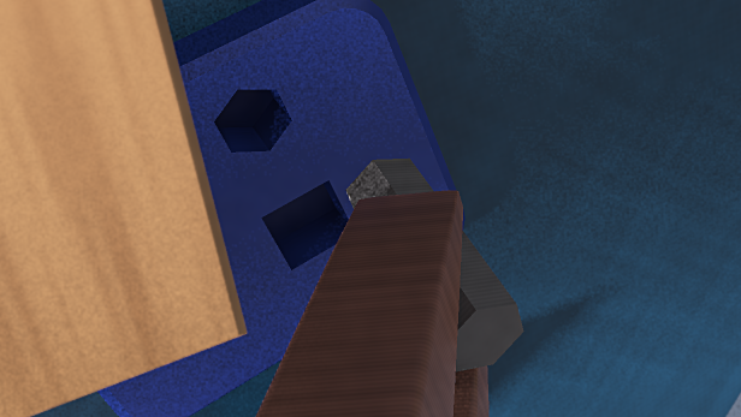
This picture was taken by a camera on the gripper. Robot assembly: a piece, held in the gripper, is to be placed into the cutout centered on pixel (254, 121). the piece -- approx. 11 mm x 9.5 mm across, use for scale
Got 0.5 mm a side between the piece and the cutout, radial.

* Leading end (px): (383, 187)
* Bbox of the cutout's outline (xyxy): [216, 89, 290, 152]
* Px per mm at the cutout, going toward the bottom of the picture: 5.8
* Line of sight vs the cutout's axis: 28°
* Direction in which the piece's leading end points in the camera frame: [-0.52, -0.54, 0.66]
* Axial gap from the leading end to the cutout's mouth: 28.9 mm
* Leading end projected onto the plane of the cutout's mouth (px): (312, 107)
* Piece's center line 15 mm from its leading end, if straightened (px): (430, 240)
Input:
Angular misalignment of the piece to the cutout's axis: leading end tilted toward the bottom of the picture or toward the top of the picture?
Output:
Up
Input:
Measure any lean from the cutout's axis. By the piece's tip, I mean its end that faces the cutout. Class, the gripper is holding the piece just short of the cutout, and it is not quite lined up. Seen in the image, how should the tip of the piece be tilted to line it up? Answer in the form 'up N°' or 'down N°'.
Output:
down 10°
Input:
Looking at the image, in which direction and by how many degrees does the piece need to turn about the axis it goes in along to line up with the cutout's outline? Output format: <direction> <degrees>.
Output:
counterclockwise 2
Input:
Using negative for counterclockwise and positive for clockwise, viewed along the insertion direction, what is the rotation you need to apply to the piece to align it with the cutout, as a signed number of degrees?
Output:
-2°
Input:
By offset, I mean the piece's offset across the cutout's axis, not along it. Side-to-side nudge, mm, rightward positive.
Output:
-9.2 mm
